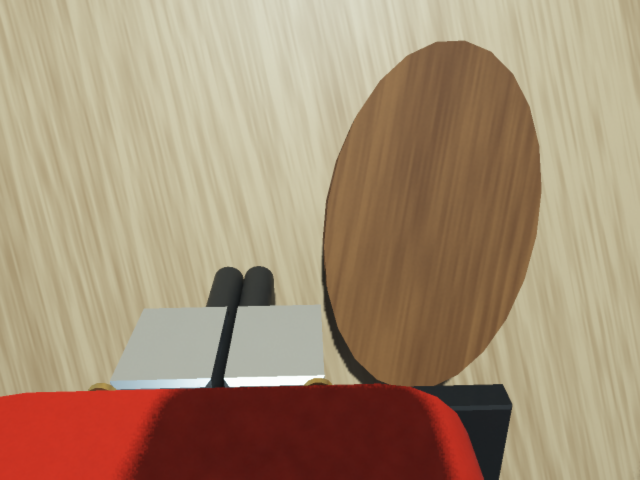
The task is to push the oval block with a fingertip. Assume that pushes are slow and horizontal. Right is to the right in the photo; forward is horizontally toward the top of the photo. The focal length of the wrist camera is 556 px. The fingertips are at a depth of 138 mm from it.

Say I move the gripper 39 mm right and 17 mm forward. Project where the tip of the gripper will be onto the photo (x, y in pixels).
[401, 228]

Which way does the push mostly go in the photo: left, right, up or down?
right

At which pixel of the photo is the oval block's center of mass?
[425, 217]

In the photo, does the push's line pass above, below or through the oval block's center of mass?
Through it

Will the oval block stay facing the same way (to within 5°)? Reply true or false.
true
